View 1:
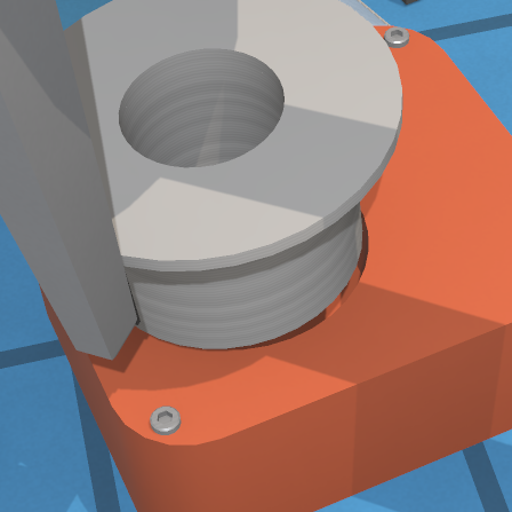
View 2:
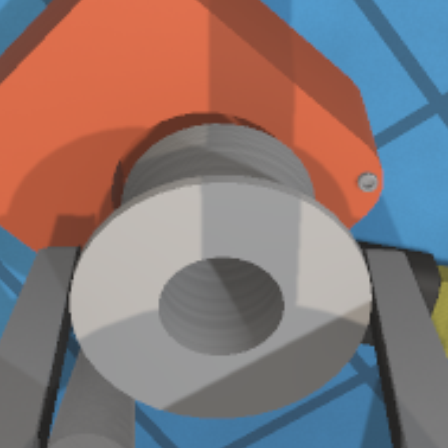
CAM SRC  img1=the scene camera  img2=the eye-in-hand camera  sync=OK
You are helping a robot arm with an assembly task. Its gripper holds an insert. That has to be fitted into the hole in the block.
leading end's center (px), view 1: (228, 241)
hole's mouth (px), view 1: (235, 244)
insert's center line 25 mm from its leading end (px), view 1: (202, 112)
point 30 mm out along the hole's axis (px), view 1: (218, 87)
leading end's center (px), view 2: (218, 205)
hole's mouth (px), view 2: (207, 196)
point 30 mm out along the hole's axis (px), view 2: (202, 305)
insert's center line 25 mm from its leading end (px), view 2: (221, 302)
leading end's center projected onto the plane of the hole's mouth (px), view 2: (218, 195)
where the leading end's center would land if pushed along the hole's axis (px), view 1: (230, 255)
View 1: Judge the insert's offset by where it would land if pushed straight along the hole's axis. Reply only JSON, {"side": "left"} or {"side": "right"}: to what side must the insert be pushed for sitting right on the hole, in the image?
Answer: {"side": "right"}
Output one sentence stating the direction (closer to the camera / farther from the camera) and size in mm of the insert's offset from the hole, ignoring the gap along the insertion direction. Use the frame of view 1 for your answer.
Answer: The insert is 2.1 mm closer to the camera.
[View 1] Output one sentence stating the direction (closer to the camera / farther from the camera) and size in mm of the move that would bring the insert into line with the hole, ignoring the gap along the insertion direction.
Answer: Move it 2.1 mm farther from the camera.
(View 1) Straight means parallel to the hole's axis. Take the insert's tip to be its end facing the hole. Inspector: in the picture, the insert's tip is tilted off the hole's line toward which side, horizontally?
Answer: Right
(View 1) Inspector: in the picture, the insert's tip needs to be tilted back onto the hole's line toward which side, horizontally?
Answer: Left
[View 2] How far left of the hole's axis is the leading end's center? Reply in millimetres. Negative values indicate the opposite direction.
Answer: -2.3
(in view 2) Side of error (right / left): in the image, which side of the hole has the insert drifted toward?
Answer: Right
